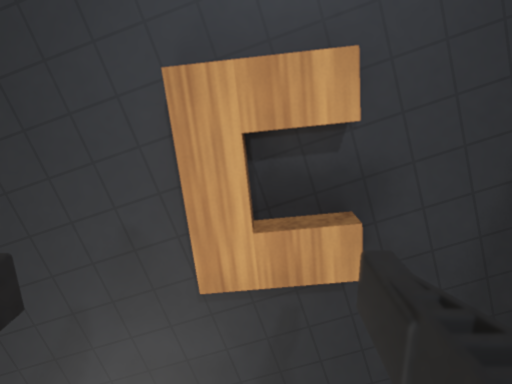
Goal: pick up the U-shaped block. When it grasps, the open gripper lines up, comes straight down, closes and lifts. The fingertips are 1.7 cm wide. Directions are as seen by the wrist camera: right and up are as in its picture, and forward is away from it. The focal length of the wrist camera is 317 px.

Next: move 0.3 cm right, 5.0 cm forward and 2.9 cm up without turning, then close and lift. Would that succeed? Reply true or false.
true

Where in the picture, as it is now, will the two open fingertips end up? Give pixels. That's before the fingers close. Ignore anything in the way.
[108, 186] and [330, 184]
